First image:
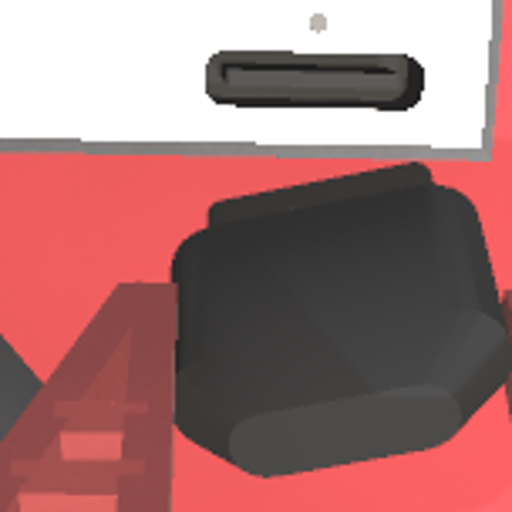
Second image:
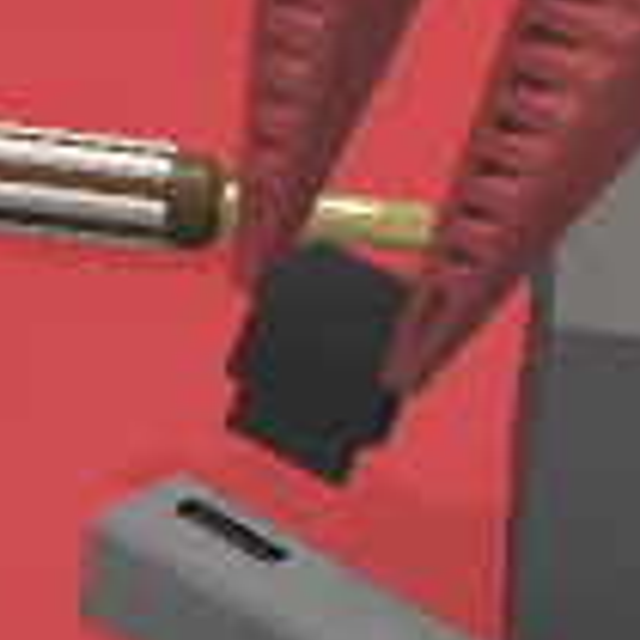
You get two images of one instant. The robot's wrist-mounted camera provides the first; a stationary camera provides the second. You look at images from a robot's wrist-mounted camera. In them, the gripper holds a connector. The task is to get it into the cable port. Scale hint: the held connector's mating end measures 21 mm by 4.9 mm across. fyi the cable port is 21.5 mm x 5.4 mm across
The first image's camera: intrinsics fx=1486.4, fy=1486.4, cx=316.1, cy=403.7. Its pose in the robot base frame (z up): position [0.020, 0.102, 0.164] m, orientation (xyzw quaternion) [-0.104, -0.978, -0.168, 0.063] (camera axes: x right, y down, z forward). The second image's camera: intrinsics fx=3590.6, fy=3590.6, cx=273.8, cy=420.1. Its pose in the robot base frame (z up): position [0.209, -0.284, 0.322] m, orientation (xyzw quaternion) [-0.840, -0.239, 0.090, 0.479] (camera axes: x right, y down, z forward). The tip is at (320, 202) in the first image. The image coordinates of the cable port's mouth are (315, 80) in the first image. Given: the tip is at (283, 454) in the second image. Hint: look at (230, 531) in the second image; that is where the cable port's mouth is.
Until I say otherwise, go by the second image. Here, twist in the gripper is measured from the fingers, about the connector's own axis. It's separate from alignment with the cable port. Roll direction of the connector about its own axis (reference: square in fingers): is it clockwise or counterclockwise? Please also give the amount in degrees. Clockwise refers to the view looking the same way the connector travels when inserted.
Counterclockwise, 15°
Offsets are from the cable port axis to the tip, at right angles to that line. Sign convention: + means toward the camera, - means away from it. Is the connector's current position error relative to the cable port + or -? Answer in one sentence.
The error is -.
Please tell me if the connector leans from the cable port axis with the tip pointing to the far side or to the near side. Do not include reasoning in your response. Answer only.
Near side
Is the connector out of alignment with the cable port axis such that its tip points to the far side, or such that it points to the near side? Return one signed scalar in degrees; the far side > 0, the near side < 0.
-14
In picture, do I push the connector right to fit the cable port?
No
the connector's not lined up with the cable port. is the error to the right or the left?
to the right
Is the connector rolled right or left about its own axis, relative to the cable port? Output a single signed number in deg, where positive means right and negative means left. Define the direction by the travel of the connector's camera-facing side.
+16
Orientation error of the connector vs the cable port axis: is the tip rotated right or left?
Left
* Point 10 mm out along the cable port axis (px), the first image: (332, 93)
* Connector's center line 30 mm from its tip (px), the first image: (342, 412)
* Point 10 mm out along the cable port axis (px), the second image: (235, 476)
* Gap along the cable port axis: 10.1 mm
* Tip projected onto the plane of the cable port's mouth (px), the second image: (278, 510)
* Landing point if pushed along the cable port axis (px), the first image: (304, 182)
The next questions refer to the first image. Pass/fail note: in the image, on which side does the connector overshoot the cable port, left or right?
Left
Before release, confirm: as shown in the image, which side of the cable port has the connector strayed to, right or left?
Left
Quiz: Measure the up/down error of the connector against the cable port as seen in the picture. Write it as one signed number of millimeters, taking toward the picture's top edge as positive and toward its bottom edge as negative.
-9.9 mm
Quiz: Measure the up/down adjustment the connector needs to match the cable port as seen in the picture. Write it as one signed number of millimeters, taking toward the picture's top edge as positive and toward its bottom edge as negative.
+9.9 mm
